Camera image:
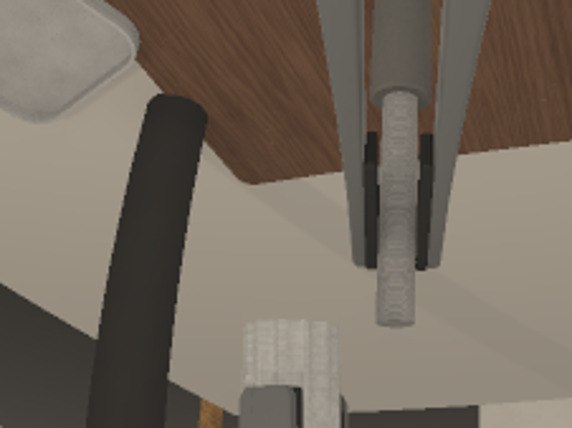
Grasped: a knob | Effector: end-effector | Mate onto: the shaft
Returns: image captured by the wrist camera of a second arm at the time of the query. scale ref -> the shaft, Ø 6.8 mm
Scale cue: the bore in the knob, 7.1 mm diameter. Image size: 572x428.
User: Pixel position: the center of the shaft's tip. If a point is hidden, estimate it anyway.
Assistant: (395, 323)

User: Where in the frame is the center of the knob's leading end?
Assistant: (291, 327)

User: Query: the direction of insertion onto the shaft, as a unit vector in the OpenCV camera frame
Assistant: [0.02, -0.95, 0.30]

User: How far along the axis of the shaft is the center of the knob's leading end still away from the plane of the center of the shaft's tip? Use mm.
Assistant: 2.8 mm

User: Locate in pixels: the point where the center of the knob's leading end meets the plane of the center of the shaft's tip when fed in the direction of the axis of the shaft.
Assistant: (292, 310)

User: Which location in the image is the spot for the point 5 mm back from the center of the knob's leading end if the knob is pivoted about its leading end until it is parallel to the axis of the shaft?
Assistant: (289, 357)

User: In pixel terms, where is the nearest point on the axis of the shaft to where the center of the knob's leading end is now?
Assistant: (394, 339)

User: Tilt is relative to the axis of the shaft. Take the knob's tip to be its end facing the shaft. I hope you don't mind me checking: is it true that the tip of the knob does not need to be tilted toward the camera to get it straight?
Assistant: Yes

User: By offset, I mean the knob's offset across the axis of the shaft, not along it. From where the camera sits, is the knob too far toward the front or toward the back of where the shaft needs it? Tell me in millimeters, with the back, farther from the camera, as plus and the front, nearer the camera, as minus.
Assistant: -7.1 mm

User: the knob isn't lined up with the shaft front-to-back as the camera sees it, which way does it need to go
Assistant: back, away from the camera
